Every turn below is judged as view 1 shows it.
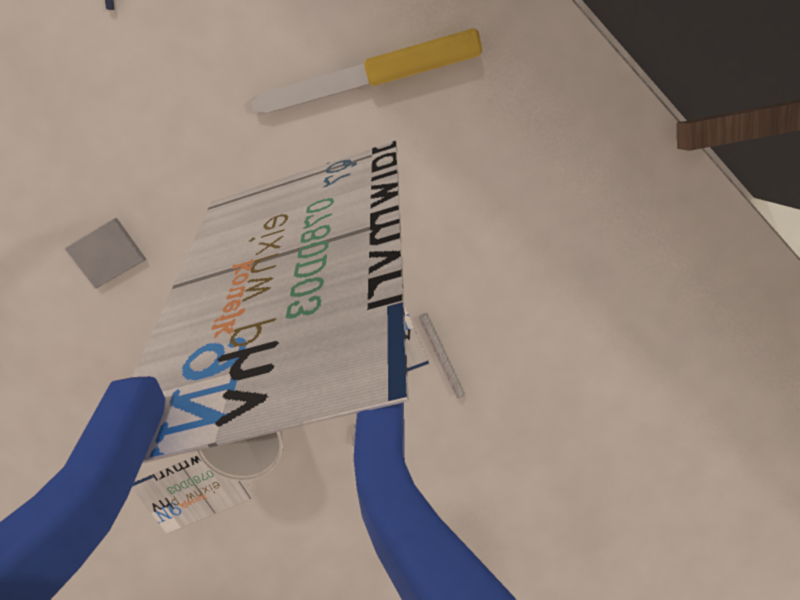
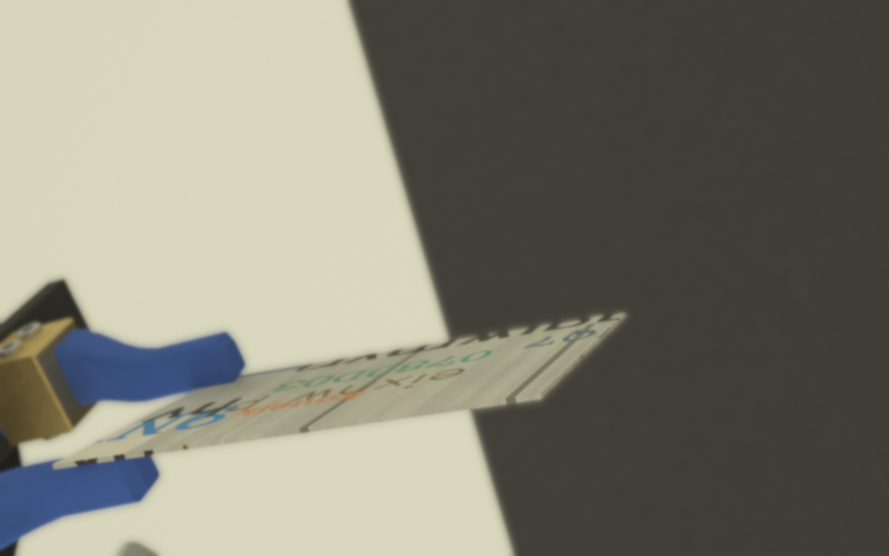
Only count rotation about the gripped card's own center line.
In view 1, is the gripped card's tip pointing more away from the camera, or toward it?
away
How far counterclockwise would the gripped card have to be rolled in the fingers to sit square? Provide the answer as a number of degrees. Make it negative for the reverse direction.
-15
